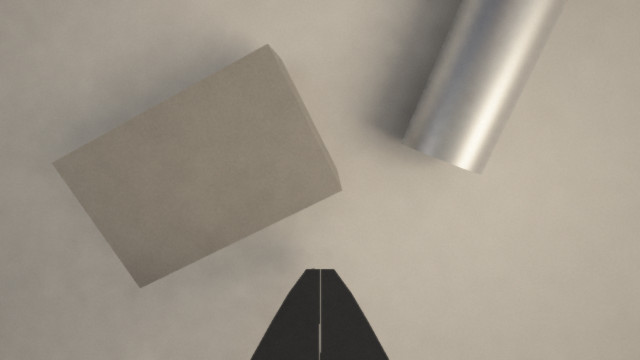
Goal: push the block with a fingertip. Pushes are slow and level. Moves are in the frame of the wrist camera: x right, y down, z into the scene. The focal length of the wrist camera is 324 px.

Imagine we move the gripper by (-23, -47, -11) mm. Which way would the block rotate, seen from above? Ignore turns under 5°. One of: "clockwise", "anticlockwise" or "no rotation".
anticlockwise

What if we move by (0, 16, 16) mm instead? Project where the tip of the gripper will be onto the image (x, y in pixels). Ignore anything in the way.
(320, 301)
